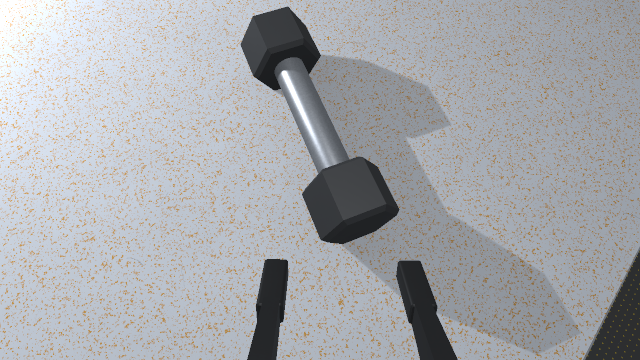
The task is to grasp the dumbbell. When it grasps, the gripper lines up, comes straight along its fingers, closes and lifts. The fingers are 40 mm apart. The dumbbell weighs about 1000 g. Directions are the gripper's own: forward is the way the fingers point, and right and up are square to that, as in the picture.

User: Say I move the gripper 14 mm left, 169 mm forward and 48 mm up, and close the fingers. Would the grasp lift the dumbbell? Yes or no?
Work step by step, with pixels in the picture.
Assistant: Open fingertips: (282, 58) and (340, 59)
Their height above the table: 54 mm
Way in: clear.
Between the pads: nothing. They close 20 mm short of it.
Answer: No
